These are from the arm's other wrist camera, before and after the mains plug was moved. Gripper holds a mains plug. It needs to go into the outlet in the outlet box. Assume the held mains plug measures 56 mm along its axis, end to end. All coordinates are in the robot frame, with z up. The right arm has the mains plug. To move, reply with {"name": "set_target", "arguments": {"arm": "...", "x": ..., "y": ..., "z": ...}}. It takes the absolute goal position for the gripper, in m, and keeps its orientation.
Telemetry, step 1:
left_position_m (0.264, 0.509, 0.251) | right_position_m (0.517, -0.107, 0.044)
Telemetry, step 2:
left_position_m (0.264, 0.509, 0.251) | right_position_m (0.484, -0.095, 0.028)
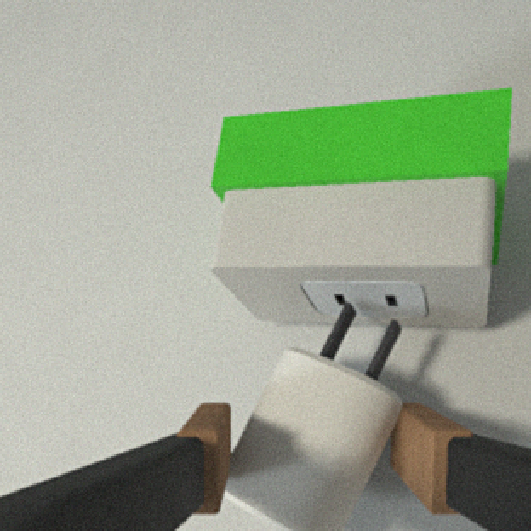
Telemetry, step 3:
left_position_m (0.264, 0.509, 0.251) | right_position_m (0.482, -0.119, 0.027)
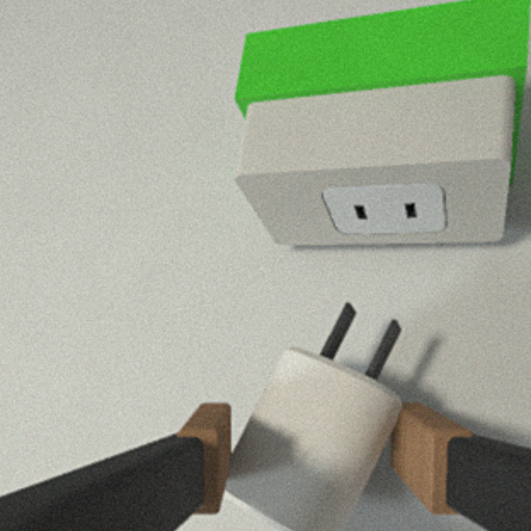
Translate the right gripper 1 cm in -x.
{"name": "set_target", "arguments": {"arm": "right", "x": 0.472, "y": -0.119, "z": 0.027}}
